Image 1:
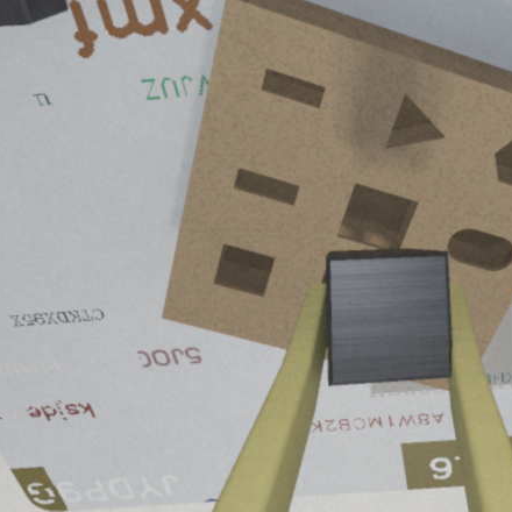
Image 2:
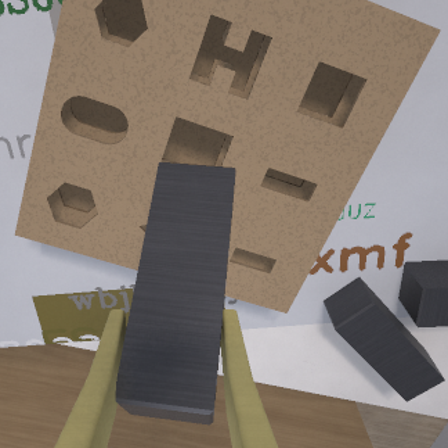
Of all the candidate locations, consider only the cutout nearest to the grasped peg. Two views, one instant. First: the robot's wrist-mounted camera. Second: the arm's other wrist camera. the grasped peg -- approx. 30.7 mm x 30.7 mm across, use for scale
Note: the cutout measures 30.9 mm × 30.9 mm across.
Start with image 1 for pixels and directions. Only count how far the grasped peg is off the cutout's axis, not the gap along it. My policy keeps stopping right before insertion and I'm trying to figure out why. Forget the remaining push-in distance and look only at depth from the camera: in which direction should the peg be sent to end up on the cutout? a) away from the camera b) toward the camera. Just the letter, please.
b
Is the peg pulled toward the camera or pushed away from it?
pushed
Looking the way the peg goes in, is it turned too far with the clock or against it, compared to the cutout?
Against it
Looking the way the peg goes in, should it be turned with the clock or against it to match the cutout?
With it
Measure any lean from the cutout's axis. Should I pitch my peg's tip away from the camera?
No.
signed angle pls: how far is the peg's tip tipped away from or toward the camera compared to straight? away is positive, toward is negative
+35°
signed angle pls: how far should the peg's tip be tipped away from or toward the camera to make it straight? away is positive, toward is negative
-35°
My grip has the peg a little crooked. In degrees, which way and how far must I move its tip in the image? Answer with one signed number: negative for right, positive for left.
-4°
